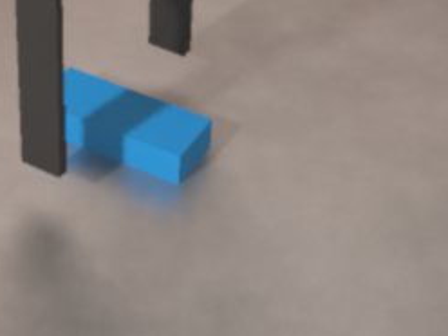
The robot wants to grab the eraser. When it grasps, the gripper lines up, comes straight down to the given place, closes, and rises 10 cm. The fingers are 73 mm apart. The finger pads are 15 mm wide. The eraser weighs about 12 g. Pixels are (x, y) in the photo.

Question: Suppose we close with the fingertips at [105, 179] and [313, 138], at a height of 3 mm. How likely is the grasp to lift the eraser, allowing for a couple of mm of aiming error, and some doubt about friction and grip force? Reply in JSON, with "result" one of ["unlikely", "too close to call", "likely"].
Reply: {"result": "unlikely"}
